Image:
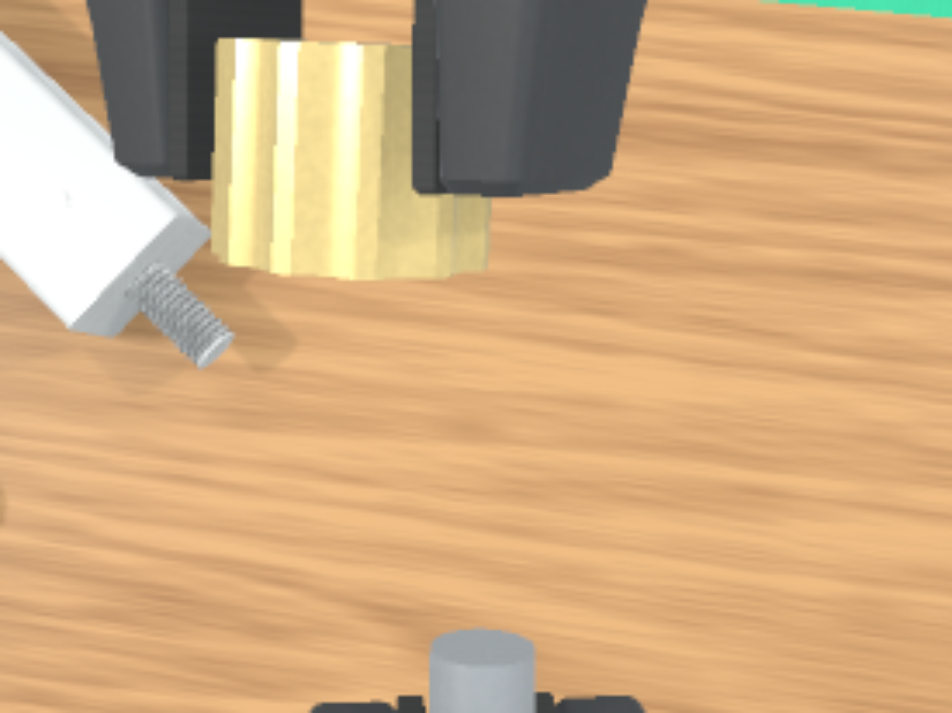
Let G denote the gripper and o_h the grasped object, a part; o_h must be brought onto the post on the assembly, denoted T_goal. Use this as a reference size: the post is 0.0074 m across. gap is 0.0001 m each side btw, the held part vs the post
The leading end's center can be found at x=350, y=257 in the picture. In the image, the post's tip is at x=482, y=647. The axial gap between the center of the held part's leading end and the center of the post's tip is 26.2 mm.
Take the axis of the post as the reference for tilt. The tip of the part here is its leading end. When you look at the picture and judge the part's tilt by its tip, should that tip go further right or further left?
The tip should go further right.
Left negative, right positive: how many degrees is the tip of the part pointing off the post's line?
-2°
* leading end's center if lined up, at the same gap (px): x=486, y=277
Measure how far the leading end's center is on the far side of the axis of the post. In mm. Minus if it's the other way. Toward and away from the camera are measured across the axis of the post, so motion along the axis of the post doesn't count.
11.7
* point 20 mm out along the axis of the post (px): x=485, y=365
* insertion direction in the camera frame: [-0.01, 1.00, 0.05]
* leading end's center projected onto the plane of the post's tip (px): x=348, y=591
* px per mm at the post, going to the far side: 5.2
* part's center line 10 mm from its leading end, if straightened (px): x=351, y=128
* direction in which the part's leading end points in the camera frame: [-0.04, 1.00, 0.09]
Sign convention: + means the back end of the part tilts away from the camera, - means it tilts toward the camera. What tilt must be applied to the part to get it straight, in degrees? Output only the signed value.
+2
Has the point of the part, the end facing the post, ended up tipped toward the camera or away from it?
Away from it
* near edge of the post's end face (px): x=485, y=666
